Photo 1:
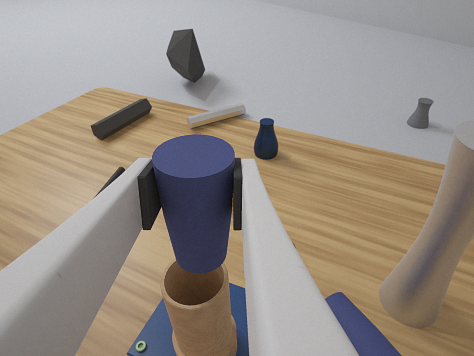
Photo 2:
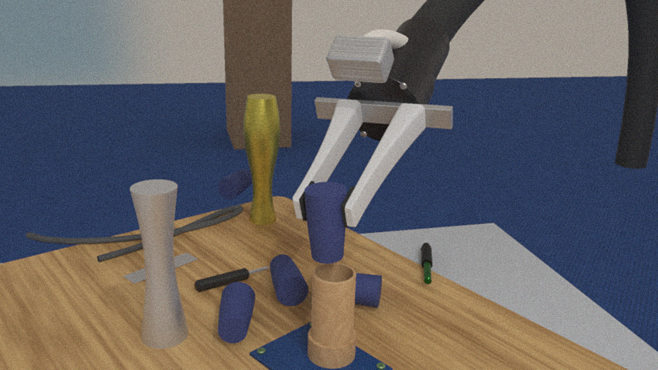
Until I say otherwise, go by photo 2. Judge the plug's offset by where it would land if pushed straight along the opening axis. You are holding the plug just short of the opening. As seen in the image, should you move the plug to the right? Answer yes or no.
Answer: Yes
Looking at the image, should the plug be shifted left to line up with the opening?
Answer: No
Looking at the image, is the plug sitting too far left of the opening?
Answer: Yes
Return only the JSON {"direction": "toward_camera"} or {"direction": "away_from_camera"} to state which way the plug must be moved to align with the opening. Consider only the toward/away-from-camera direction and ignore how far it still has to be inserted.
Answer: {"direction": "away_from_camera"}
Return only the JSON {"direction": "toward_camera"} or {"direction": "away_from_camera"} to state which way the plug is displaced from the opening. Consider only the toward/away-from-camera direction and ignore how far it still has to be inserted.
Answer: {"direction": "toward_camera"}
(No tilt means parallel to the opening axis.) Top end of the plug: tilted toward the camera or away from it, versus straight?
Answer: Toward
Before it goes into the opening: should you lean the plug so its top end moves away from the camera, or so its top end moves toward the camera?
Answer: away
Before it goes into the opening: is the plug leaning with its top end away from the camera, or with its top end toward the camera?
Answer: toward
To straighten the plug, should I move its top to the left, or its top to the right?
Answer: Top to the right
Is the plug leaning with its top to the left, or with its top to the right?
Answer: Top to the left
